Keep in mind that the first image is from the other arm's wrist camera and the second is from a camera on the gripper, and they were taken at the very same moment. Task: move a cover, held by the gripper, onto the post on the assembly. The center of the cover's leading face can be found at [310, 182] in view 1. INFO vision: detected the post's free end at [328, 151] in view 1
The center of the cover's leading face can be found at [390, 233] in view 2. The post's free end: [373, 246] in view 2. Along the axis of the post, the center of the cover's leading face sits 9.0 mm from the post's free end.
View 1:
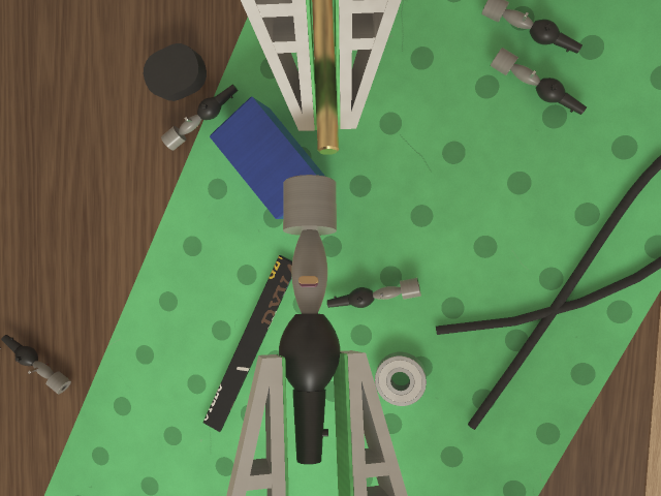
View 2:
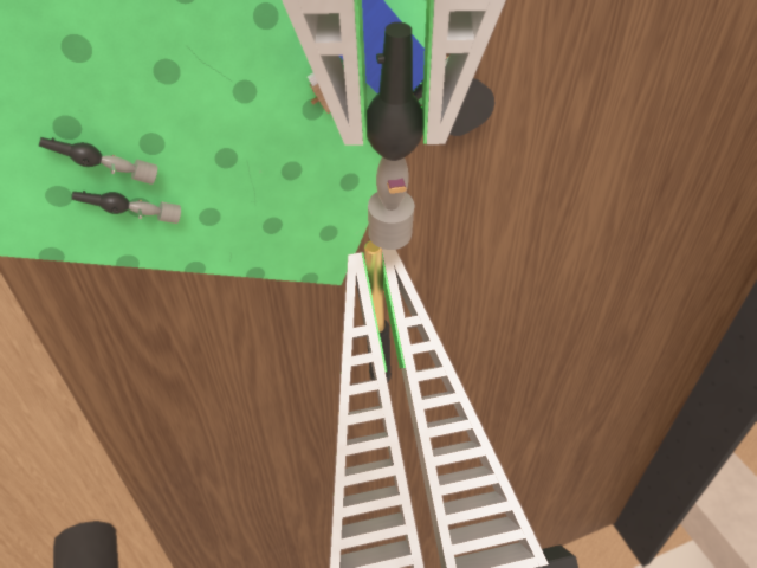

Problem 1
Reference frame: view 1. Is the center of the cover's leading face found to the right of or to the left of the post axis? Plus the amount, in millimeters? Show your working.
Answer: Leading end at [310, 182], post at [328, 151]
Gap along the axis ≈ 9.0 mm
Pushed straight on, it lands at [308, 148]
Its miss has a component of 19.5 px to the left
Scale that way ≈ 3.79 px/mm
Offset = 19.5 / 3.79 = 5.1 mm
Final answer: 5.1 mm left
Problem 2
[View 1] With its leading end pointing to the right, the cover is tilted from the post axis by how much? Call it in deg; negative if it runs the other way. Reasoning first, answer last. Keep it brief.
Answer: Leading end at [310, 182]
50 mm back along its center line: [309, 381]
If it were straight, that would be at [316, 380]
The difference has a component of 7.5 px to the left
At about 4.1 px/mm, that's 7.5 / 4.1 = 1.8 mm
Its rear end leans asin(1.8 / 50) = 2° that way, so its leading end points to the right
Final answer: 2
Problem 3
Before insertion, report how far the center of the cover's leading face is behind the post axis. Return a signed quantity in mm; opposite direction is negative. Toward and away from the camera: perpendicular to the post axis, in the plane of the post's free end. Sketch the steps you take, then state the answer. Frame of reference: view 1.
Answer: View 1: leading end at [310, 182], post at [328, 151]
View 2: leading end at [390, 233], post at [373, 246]
Let g be the gap along the axis, d the offset away from view 1's camera, and s the offset to the right in view 1
s ≈ -5.1 mm
In view 1 it looks 7.5 mm out along the axis: 0.95 g + 0.33 d + 0.01 s = 7.5
In view 2 it looks 3.8 mm out along the axis: 0.62 g + 0.78 d - 0.11 s = 3.8
Solving: g = 9.0 mm, d = -3.0 mm
Final answer: -3.0
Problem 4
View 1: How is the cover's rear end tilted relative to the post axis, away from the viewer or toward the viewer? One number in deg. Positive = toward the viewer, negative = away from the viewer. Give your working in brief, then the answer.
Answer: Leading end at [310, 182]
50 mm back along its center line: [309, 381]
If it were straight, that would be at [316, 380]
The difference has a component of 0.2 px toward the viewer
At about 0.48 px/mm, that's 0.2 / 0.48 = 0.4 mm
Its rear end leans asin(0.4 / 50) = 0° that way
Final answer: 0
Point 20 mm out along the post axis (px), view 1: [331, 225]
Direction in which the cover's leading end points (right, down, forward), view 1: [0.00, -0.99, 0.15]
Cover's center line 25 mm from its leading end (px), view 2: [392, 175]
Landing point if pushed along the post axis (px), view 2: [390, 250]
